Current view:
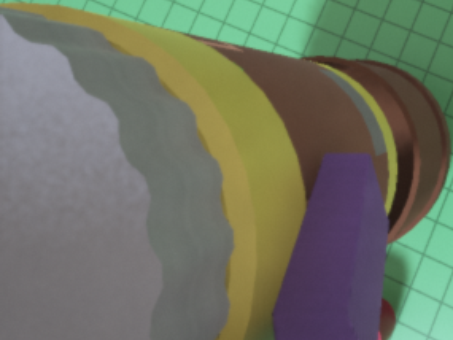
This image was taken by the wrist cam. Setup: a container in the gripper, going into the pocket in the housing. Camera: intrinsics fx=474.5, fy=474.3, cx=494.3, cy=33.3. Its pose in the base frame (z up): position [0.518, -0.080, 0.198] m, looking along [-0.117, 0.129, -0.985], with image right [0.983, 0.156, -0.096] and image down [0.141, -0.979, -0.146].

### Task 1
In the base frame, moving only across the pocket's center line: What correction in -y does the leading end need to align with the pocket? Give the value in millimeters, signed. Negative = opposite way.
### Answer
-0.1
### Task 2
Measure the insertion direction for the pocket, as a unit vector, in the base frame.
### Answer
[0.00, 0.00, -1.00]
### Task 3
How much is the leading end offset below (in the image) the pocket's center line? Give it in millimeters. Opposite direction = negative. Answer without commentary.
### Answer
+0.1
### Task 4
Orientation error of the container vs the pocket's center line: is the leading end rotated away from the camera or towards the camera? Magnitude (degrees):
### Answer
away, 5 degrees
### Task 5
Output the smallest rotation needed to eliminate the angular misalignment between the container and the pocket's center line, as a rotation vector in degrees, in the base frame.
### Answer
[1, -5, 0]
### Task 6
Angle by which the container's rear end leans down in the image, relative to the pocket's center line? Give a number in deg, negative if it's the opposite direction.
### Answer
+2
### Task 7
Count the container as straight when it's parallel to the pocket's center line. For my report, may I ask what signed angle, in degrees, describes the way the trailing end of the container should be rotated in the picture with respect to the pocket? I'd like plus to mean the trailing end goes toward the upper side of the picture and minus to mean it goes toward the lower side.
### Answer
+2°
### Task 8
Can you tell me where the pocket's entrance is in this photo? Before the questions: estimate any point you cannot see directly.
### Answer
(314, 163)
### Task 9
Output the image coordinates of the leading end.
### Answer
(287, 170)
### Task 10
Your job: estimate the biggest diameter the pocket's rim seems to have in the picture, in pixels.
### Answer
211 px
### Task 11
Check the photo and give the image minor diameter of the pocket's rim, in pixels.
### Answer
194 px
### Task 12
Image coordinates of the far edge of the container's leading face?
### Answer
(185, 197)
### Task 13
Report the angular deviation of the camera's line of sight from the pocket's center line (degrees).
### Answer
27 degrees
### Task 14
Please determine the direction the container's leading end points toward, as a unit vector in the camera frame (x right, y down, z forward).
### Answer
[0.00, 0.14, 0.99]
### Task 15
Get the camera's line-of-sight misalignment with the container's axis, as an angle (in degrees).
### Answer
24 degrees
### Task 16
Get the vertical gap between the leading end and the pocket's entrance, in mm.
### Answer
16.5 mm
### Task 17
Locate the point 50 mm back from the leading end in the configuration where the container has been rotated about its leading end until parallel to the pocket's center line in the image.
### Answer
(151, 206)
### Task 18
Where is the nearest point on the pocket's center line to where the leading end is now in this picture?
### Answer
(287, 170)
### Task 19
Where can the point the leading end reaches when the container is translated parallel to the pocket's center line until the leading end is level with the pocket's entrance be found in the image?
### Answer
(314, 163)
